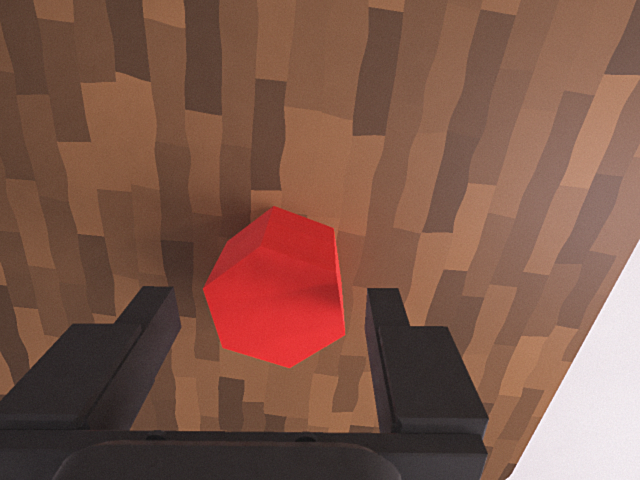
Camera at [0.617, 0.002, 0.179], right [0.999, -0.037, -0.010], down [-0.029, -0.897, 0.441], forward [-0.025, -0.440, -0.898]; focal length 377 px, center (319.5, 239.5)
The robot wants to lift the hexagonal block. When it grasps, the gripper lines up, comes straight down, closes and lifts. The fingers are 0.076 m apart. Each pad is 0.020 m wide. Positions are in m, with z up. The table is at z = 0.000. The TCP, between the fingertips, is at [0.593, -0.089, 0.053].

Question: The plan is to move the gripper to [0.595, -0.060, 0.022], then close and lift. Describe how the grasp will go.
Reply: It slips out as the fingers close.

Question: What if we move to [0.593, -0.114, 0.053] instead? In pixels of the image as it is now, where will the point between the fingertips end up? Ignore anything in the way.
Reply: [277, 352]

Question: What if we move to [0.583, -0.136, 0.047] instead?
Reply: [262, 378]

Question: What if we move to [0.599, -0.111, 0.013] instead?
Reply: [297, 294]

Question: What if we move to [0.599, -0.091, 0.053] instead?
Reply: [286, 308]

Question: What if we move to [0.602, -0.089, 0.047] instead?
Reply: [295, 296]

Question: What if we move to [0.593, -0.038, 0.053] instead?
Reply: [258, 185]
